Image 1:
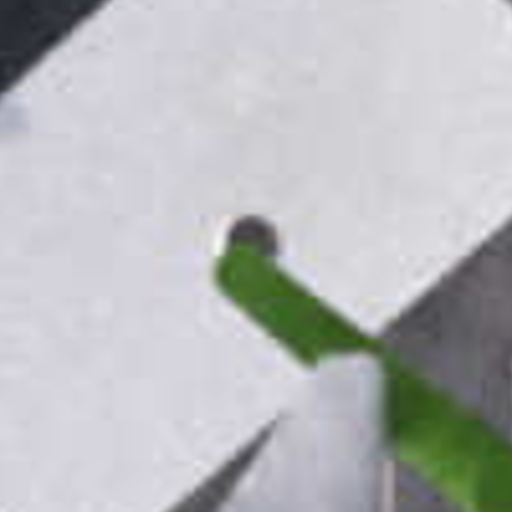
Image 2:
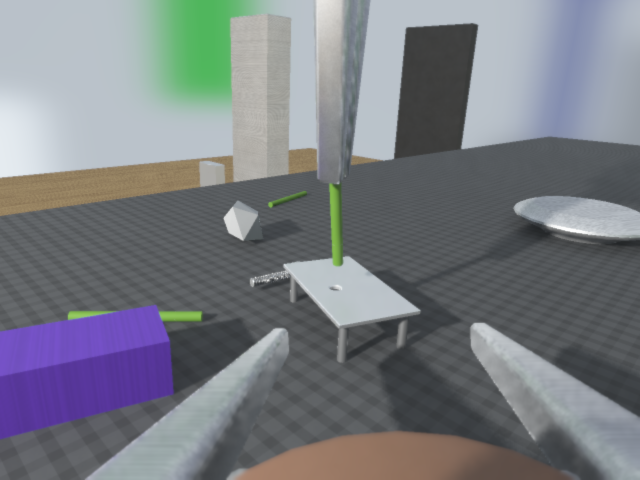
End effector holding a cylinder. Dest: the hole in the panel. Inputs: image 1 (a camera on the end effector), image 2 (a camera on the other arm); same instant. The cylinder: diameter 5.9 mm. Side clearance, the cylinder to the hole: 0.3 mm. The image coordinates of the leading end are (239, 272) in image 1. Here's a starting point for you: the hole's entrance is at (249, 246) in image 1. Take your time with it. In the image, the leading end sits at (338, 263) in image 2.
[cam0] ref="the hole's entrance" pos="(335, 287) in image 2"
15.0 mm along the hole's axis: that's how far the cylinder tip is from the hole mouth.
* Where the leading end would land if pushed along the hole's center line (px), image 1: (249, 239)
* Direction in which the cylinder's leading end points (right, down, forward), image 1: [-0.23, -0.06, 0.97]
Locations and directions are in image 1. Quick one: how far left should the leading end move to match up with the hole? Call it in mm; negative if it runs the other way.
0
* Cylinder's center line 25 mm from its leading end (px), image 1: (310, 330)
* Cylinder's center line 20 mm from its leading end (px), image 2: (337, 234)
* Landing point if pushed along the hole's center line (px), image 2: (336, 287)
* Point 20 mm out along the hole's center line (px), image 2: (337, 254)
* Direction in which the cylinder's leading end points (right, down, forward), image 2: [0.05, 0.80, 0.60]
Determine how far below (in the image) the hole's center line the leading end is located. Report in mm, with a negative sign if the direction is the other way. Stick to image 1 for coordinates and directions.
-1
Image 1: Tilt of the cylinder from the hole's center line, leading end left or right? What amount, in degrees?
Left, 19°
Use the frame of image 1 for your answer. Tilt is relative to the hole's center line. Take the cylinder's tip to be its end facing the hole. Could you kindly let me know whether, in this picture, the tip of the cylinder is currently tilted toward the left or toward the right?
The tip is tilted toward the left.
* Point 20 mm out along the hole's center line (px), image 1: (236, 291)
